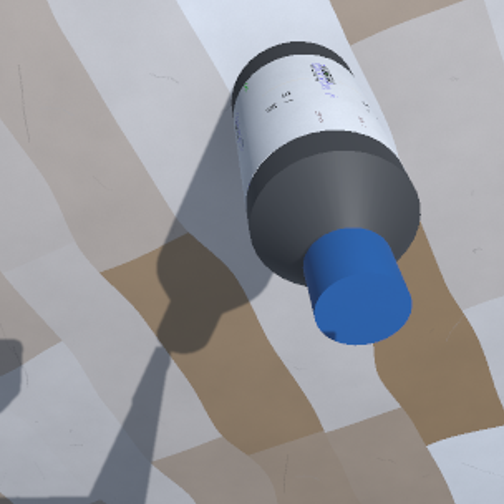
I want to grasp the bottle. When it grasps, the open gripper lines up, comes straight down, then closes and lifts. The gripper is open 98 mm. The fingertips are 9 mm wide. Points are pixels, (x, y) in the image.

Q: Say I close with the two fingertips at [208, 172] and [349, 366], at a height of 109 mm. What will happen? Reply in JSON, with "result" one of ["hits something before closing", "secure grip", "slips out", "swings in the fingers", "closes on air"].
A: {"result": "slips out"}
